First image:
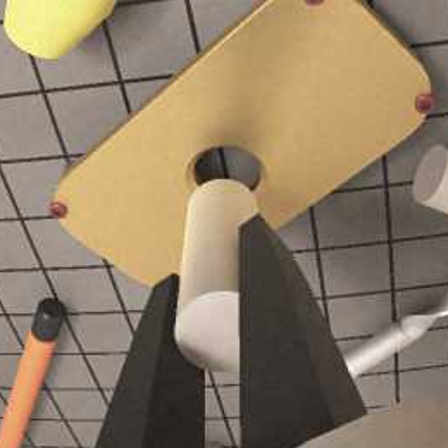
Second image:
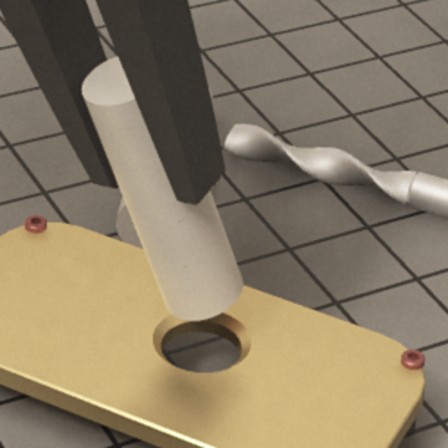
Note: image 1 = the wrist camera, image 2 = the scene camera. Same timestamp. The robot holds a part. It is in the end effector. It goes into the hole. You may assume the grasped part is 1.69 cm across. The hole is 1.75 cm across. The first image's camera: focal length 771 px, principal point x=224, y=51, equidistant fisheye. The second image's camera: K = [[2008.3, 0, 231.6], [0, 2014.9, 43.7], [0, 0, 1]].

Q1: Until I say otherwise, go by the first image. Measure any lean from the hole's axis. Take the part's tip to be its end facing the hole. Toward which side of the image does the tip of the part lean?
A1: Left
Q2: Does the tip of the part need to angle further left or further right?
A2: Further right
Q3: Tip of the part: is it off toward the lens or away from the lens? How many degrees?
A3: Away from the lens, 19°
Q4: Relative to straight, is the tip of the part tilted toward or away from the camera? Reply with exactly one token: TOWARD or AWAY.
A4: AWAY
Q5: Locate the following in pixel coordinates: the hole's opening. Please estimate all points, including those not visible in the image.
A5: x=226, y=178
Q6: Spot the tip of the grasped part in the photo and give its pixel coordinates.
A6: x=222, y=211
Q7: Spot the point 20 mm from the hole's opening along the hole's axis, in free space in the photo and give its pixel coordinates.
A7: x=221, y=231
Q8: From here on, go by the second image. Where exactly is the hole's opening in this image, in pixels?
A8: x=201, y=340
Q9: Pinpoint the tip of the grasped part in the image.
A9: x=204, y=292
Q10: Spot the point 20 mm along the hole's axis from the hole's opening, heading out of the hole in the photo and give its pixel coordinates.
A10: x=206, y=265
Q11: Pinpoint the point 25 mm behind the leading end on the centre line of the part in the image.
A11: x=169, y=201
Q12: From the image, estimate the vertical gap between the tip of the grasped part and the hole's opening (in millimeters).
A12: 13 mm
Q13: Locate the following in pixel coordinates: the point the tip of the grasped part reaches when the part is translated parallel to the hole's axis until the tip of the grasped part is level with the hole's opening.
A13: x=201, y=340
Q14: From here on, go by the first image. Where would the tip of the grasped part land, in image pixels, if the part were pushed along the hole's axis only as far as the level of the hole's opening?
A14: x=226, y=178
